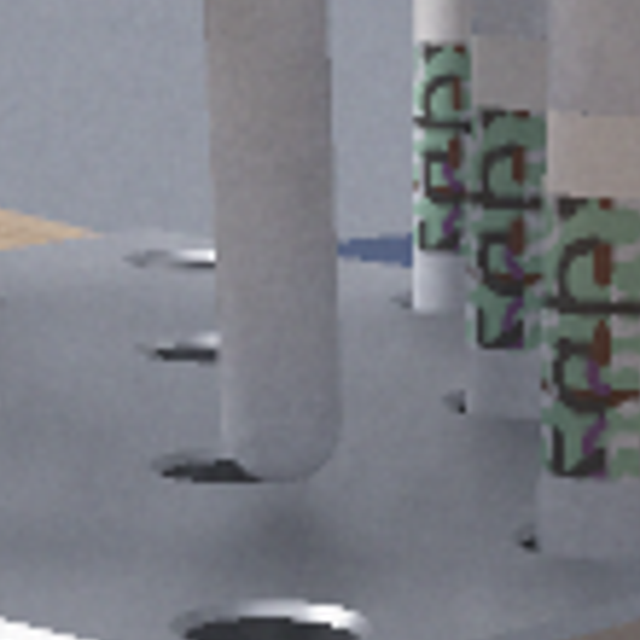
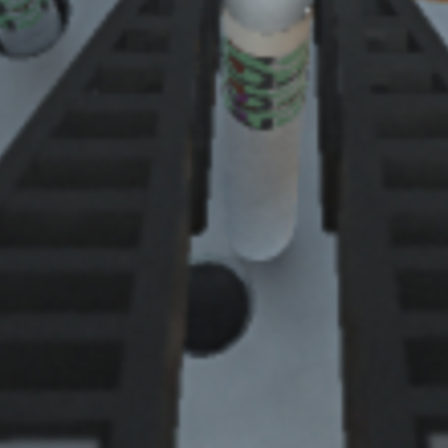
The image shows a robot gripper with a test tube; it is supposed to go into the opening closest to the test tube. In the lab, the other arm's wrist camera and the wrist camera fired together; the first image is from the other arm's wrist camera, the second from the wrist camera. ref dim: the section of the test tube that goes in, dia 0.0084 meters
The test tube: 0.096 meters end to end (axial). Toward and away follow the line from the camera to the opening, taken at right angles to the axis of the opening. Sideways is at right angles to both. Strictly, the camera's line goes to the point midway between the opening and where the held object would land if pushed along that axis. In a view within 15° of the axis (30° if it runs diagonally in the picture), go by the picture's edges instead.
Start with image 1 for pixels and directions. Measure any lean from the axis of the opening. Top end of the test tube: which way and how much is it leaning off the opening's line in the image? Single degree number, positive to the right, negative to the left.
-3°
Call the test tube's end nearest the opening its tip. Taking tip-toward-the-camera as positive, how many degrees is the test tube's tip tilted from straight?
-4 degrees
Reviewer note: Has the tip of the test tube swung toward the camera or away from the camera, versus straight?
The tip has swung 4° away from the camera.
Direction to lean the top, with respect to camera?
Away from the camera.
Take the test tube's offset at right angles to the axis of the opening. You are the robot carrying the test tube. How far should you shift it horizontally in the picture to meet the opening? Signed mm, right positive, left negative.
-3.5 mm
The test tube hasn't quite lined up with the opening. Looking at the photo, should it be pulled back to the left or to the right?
It should be pulled back to the left.
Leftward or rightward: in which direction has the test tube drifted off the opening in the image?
Rightward
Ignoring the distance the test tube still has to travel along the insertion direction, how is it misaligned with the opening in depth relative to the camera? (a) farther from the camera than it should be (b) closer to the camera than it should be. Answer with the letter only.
b
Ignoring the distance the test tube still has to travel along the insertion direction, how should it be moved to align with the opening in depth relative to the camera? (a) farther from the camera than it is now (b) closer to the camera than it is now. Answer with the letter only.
a
